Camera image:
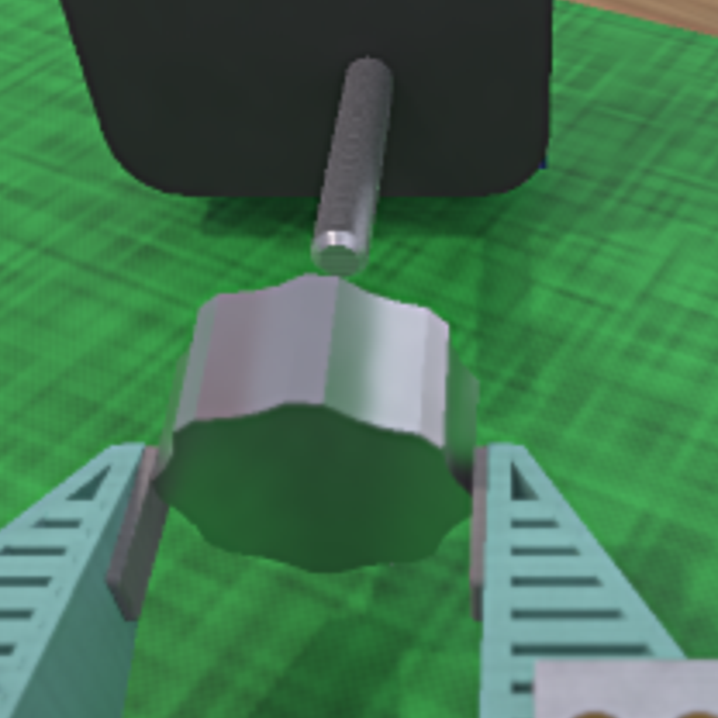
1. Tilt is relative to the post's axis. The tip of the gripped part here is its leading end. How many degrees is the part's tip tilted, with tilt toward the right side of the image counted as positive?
-2°
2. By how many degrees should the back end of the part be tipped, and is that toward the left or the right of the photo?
2°, toward the left.
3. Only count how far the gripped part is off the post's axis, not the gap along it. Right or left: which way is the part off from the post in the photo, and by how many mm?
Right, 1 mm
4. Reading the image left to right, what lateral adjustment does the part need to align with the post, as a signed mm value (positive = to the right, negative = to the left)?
-1 mm
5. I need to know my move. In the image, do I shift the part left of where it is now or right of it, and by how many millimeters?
Left of it, 1 mm
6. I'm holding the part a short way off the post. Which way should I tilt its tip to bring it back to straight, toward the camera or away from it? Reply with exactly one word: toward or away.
away
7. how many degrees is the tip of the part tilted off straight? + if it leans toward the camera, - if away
+9°
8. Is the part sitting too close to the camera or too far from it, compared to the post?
Too close
